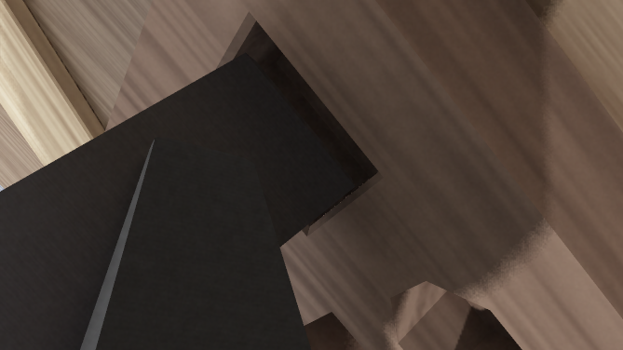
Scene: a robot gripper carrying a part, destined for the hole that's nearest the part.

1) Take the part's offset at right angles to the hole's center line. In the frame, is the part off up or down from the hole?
down
